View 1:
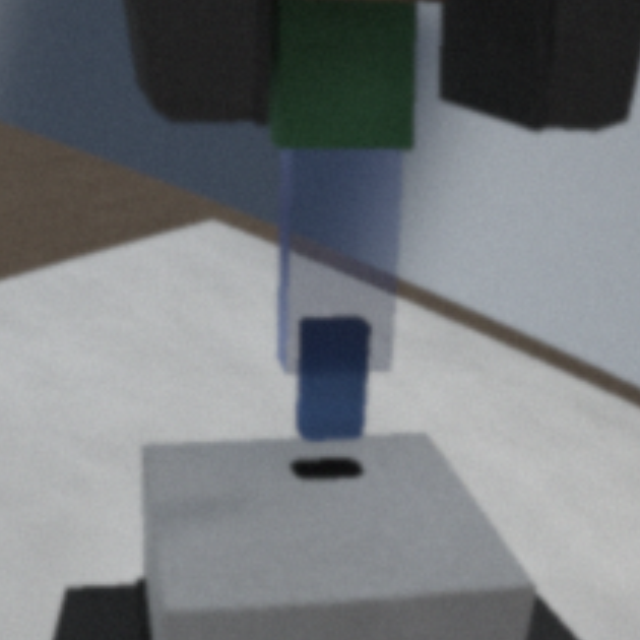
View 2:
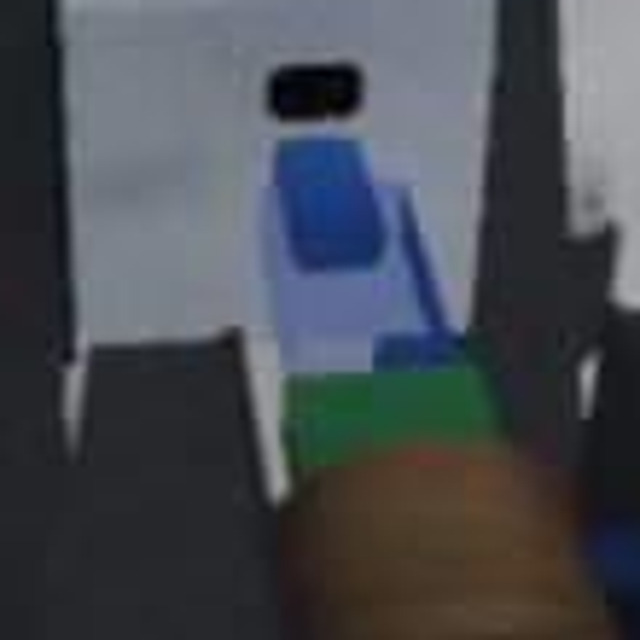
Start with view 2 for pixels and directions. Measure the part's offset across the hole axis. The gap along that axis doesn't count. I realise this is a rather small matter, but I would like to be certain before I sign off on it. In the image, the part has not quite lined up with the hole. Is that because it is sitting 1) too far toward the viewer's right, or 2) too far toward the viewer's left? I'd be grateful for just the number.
2
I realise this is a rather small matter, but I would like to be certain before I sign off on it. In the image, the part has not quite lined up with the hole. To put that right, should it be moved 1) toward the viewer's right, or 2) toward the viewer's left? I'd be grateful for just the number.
1
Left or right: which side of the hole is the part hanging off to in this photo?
left
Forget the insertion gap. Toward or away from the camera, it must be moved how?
Toward the camera
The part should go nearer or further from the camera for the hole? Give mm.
Nearer, 2 mm.
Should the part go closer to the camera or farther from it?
Closer
